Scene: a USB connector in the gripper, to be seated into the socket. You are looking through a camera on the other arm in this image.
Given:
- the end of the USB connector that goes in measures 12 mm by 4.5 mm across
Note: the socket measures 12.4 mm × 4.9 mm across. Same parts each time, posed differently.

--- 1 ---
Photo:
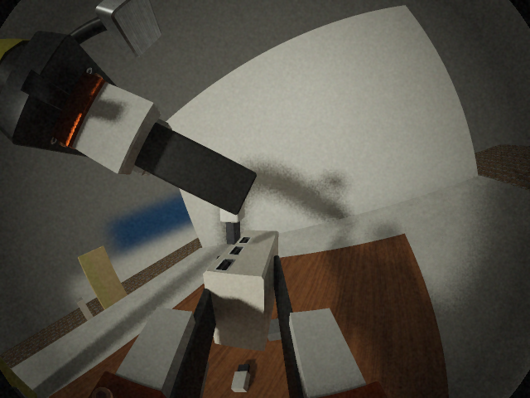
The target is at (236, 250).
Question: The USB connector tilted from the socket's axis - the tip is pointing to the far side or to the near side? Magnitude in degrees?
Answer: 0°

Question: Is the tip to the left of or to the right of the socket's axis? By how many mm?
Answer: Left, 1 mm

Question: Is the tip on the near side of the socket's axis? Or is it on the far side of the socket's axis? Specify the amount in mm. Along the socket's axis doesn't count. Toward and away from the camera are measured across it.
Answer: Far side, 1 mm
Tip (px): (234, 241)
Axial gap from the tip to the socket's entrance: 5 mm

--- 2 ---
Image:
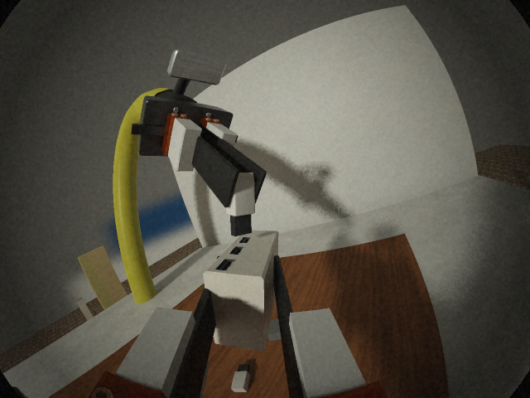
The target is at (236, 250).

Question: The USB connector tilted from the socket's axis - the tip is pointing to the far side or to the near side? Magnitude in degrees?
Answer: 0°

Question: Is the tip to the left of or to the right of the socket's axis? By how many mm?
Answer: Right, 3 mm

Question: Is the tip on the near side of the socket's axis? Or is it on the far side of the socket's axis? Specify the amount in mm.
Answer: Far side, 9 mm
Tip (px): (241, 234)
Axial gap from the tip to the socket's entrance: 7 mm

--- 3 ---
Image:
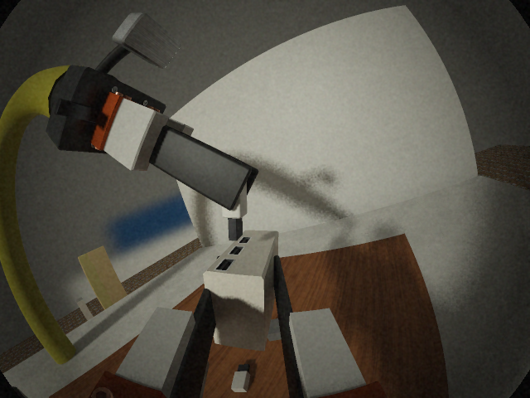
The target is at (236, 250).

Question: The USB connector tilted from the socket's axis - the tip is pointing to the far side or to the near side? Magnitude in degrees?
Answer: 0°

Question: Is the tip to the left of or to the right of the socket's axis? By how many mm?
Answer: 0 mm

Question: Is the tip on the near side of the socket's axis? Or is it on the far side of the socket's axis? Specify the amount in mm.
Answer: 0 mm
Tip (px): (236, 237)
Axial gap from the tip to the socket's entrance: 7 mm

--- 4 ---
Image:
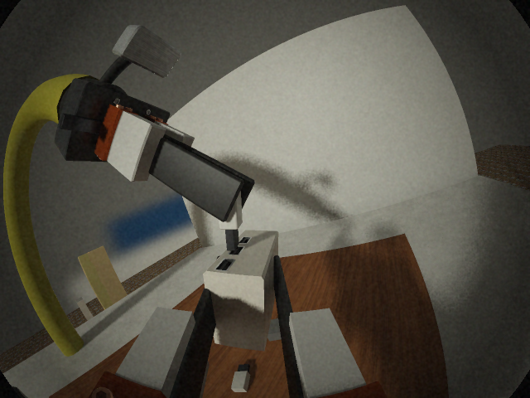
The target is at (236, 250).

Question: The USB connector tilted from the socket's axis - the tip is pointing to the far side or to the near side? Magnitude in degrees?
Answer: Far side, 1°

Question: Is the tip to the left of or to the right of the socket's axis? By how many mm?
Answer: Left, 2 mm

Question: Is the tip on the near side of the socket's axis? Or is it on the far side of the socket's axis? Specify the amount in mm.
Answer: Far side, 2 mm
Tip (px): (233, 246)
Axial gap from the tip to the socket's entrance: 1 mm

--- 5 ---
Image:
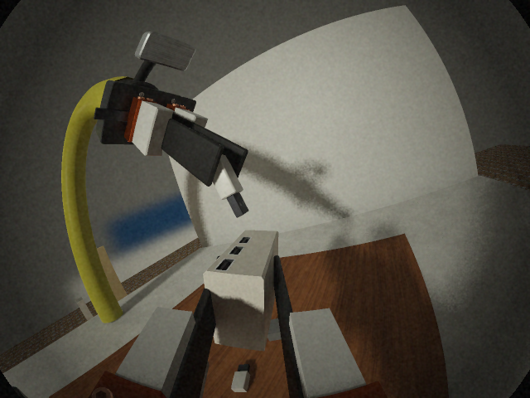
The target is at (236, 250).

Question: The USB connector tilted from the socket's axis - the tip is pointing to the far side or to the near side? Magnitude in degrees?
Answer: Near side, 8°

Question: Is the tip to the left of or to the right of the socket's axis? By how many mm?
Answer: Right, 4 mm

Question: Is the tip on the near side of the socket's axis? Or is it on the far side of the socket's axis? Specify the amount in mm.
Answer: Far side, 5 mm
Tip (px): (243, 214)
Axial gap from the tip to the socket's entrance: 19 mm

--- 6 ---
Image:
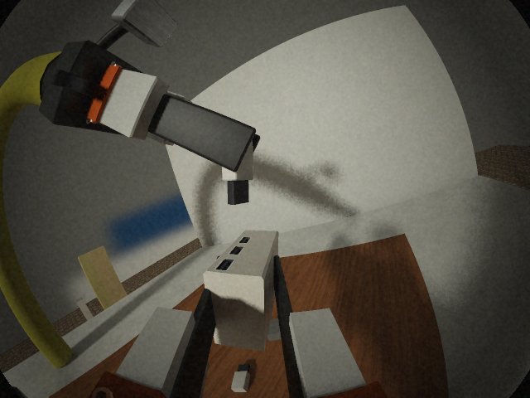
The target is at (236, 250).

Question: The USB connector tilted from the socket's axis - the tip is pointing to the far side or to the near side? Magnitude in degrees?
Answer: 0°

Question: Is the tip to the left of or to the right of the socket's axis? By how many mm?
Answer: Right, 2 mm

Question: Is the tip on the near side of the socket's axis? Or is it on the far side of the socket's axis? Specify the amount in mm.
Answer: 0 mm
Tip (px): (238, 203)
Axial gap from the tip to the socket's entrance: 26 mm

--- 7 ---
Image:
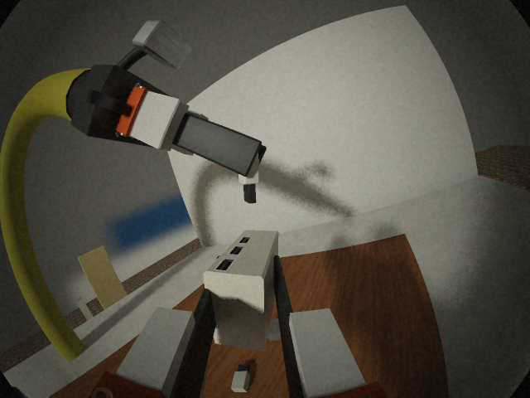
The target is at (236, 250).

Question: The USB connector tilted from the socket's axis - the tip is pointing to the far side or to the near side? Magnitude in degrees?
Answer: Far side, 3°

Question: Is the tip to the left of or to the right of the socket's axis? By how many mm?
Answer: Right, 9 mm

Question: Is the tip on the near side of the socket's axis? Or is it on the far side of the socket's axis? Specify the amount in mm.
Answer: Far side, 24 mm
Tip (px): (250, 202)
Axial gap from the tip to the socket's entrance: 24 mm

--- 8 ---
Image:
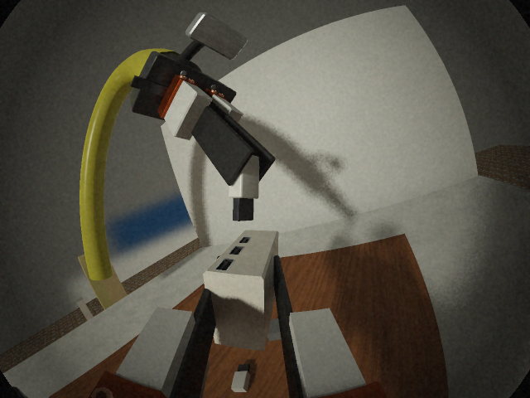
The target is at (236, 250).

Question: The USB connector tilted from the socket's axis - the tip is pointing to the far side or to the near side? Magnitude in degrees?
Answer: Near side, 7°

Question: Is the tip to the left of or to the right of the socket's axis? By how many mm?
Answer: Right, 4 mm

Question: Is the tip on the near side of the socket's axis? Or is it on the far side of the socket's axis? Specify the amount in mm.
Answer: Far side, 2 mm
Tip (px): (243, 220)
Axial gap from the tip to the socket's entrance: 16 mm
